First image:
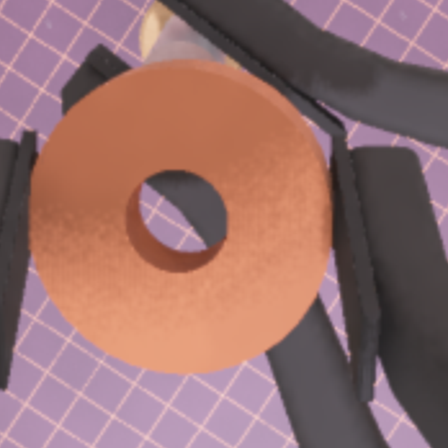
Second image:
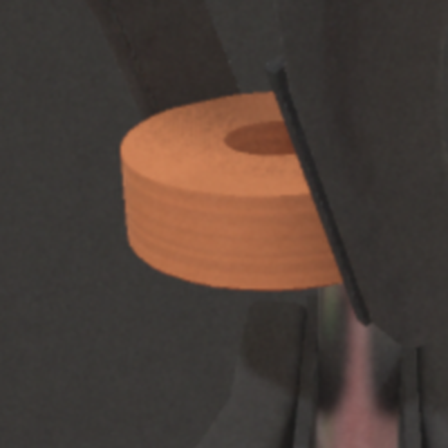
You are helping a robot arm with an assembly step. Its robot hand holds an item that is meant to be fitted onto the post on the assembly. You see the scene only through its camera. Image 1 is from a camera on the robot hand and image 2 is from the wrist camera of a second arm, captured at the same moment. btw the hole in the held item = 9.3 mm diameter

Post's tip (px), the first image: x=180, y=84
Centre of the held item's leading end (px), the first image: x=188, y=203
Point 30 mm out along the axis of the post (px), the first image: x=164, y=134
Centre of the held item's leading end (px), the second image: x=280, y=224
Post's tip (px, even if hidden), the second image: x=362, y=258
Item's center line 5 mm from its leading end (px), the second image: x=277, y=173
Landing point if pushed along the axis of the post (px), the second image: x=280, y=293
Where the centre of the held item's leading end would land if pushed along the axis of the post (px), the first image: x=190, y=187
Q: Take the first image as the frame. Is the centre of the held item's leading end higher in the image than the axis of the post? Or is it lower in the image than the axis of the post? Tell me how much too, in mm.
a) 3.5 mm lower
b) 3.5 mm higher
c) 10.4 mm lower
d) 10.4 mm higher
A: c
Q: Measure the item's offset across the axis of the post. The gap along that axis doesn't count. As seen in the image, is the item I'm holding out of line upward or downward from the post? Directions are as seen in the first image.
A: downward
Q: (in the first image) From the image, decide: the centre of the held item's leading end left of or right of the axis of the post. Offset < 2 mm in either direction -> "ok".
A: ok
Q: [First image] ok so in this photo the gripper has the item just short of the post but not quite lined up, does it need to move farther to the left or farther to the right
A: farther to the left
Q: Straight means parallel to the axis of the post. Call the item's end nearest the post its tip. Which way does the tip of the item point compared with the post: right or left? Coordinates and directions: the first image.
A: Right
